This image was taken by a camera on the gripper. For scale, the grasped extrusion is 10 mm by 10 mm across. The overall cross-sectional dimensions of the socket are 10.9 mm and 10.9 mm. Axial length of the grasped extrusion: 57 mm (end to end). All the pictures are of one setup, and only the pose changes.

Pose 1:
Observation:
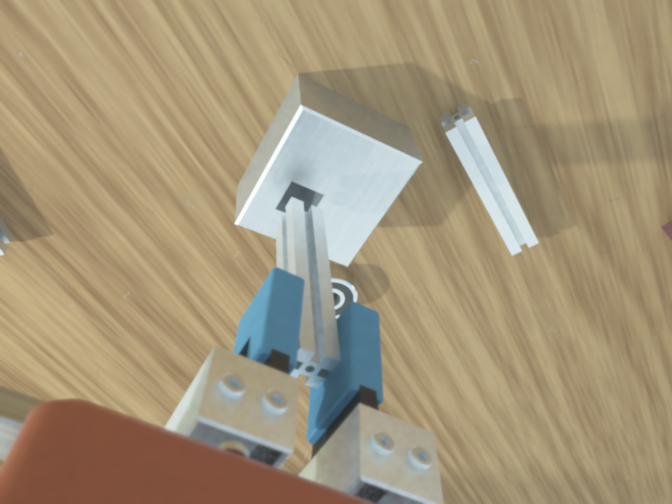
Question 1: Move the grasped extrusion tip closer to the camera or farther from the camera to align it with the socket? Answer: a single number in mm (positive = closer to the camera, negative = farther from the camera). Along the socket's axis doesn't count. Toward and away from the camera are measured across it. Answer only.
-1
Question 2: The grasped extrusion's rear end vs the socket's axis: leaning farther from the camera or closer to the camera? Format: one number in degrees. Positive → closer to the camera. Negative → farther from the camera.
0
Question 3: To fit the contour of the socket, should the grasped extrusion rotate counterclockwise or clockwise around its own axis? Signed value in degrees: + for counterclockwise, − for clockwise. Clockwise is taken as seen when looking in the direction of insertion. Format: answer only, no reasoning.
0
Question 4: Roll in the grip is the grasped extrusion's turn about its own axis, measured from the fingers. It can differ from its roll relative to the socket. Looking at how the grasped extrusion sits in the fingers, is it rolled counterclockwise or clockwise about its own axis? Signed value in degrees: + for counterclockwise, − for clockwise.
0
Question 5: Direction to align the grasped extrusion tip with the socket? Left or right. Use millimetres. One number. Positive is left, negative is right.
0
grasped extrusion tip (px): (299, 216)
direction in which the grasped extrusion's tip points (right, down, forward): [-0.09, -0.62, 0.78]
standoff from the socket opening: 9 mm

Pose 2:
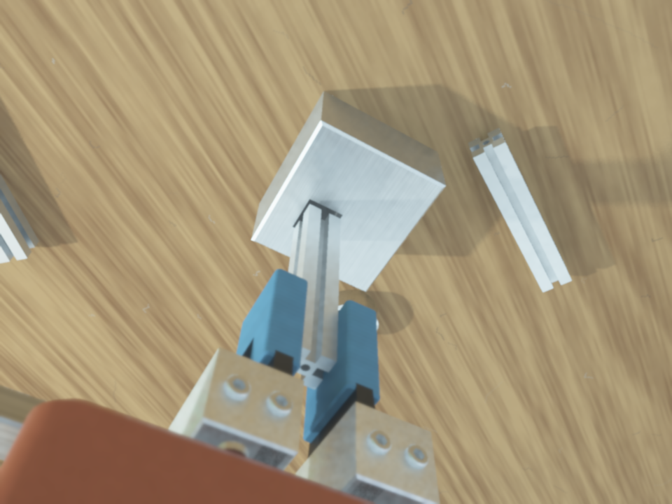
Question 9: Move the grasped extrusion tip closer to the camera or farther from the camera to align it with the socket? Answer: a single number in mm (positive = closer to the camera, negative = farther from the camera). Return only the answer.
0
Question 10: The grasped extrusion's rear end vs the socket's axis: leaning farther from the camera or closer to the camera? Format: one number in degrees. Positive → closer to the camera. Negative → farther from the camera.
0
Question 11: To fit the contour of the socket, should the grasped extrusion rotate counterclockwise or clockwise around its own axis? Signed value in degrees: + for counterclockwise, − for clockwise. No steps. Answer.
0
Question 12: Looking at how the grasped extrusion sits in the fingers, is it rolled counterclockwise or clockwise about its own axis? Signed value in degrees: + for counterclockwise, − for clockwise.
0
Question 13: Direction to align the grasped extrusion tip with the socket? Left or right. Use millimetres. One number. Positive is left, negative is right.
0
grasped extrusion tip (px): (317, 224)
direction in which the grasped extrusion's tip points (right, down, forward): [0.02, -0.57, 0.82]
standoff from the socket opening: 2 mm

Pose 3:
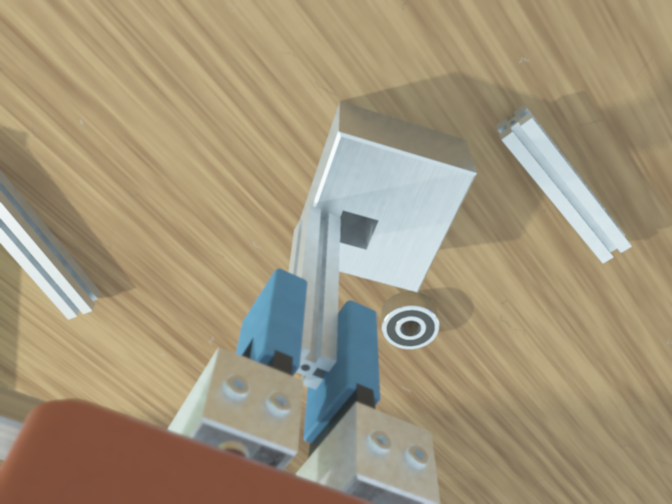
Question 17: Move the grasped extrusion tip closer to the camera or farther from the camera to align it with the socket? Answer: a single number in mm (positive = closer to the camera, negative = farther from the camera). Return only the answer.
-2
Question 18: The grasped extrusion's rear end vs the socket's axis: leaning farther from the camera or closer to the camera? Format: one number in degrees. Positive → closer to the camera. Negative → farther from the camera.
0
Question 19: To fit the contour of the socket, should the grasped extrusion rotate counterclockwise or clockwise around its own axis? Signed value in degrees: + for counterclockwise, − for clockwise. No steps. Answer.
10
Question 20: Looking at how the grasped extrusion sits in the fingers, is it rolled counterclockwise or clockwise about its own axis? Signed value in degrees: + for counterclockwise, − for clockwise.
1
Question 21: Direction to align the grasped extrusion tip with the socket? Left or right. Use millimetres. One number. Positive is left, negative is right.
-11
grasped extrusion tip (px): (317, 224)
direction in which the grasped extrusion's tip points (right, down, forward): [0.02, -0.57, 0.82]
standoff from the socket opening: 0 mm
